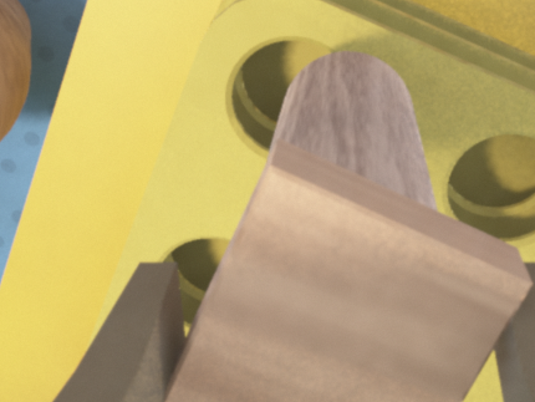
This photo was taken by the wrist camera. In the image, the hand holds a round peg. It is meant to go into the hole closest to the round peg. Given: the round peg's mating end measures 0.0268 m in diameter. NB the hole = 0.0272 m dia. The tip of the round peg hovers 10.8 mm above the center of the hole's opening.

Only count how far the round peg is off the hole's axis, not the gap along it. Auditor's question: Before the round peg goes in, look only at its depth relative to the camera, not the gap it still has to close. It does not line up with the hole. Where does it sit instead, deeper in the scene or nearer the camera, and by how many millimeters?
Nearer the camera, 3.1 mm
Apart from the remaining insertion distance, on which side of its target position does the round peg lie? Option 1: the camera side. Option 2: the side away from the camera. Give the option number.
1
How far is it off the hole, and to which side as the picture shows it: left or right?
11.6 mm to the right
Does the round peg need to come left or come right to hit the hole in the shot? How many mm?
Left, 11.6 mm
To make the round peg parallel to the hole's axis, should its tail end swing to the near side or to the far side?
far side
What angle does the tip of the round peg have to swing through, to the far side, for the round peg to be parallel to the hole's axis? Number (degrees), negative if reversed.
-8
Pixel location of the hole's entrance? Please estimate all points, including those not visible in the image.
[294, 103]
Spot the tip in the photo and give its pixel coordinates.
[348, 116]
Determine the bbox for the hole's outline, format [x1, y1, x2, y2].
[231, 42, 356, 160]
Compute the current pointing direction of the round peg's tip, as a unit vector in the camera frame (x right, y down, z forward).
[-0.02, -0.36, 0.93]
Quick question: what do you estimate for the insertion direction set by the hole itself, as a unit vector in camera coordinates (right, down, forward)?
[0.00, -0.49, 0.87]
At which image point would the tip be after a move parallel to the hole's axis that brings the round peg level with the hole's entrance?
[349, 97]
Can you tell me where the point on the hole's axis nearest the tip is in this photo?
[290, 122]
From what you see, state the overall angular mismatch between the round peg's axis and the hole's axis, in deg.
8°
